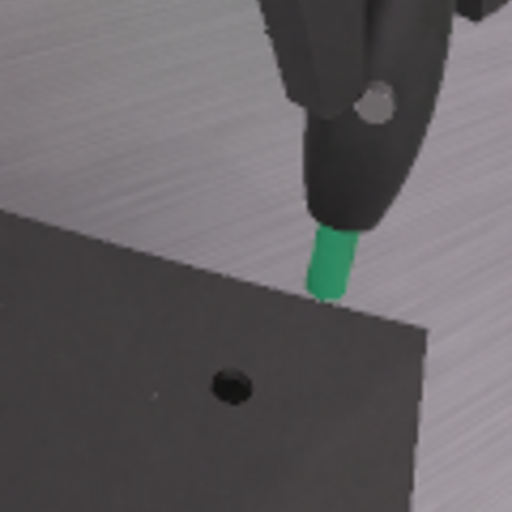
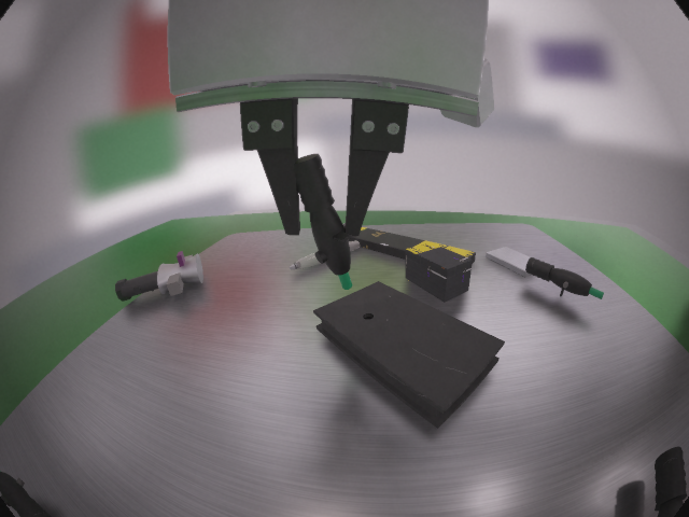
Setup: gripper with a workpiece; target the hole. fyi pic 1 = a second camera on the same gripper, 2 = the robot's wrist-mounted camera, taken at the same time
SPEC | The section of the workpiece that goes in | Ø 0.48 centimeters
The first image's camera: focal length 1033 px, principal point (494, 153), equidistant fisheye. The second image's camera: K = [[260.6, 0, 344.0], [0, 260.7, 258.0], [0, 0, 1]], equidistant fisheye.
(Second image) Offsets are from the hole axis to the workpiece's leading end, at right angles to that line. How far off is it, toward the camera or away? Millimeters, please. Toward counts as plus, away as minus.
-2.9 mm
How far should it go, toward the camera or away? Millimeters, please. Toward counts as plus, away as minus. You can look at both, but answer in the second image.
+2.9 mm
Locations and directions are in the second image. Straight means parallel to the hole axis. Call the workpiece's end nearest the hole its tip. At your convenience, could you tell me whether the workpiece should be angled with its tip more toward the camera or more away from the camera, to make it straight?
Toward
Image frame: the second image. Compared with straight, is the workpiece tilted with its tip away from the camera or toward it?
It's tilted with its tip away from the camera.
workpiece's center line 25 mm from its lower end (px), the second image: (332, 241)
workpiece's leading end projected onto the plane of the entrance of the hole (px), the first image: (298, 367)
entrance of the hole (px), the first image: (231, 386)
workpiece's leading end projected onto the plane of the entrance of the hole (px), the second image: (350, 314)
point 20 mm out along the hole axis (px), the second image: (366, 280)
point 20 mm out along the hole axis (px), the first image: (258, 284)
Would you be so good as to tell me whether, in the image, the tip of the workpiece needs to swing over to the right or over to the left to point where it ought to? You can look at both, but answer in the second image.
It needs to swing 10° over to the left.
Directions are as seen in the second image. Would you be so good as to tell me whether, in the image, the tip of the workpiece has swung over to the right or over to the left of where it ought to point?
It has swung 10° over to the right.
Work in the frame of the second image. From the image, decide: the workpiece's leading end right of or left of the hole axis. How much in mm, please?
8.8 mm left
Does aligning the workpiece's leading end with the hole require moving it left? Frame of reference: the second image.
no
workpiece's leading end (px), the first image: (324, 289)
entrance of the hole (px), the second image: (368, 316)
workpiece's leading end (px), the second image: (347, 286)
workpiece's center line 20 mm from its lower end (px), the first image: (362, 135)
